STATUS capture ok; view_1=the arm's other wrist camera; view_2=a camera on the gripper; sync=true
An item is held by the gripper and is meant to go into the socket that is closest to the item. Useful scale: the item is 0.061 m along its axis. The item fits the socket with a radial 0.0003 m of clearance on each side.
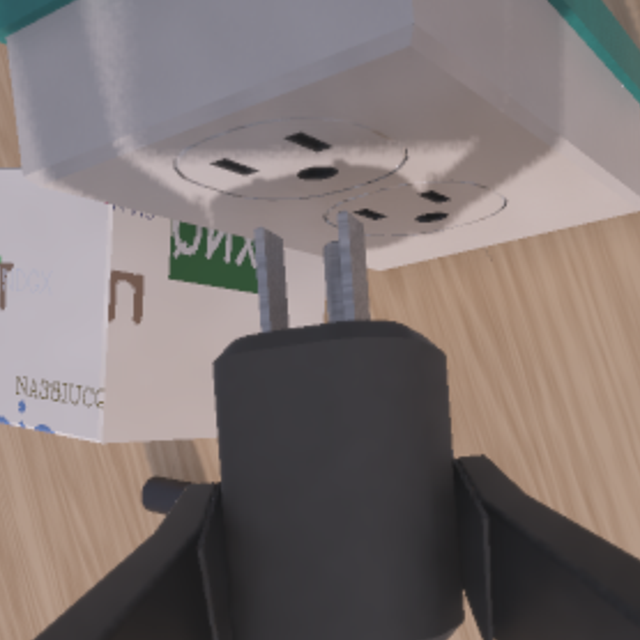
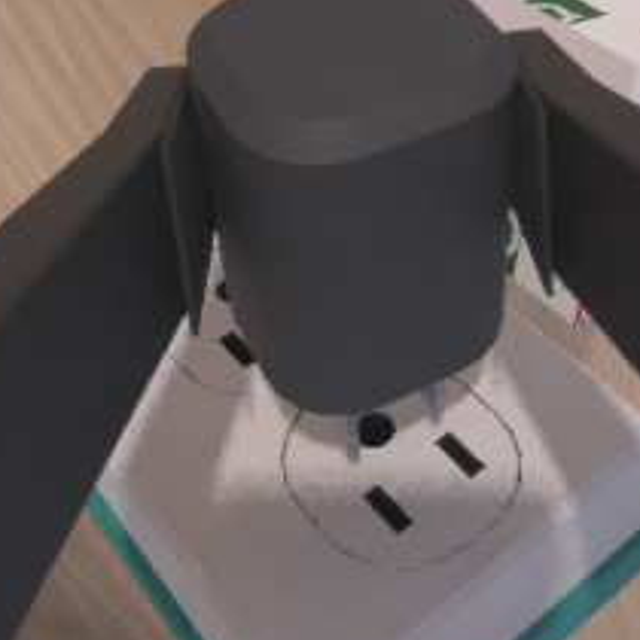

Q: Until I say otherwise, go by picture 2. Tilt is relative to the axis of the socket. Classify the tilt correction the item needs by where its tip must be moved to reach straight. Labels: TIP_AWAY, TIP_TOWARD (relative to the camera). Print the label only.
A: TIP_TOWARD
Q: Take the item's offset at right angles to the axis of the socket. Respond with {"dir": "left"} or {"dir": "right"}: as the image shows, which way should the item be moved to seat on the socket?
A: {"dir": "right"}
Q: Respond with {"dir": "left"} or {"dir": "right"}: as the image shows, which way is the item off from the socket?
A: {"dir": "left"}
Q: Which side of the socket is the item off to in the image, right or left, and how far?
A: Left, 3.2 mm
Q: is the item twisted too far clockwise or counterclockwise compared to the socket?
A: clockwise
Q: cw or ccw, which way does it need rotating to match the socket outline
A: ccw
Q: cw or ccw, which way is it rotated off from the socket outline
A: cw
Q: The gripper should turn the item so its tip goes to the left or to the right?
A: So the tip goes to the right.
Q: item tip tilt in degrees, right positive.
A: -2
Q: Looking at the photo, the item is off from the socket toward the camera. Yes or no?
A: No
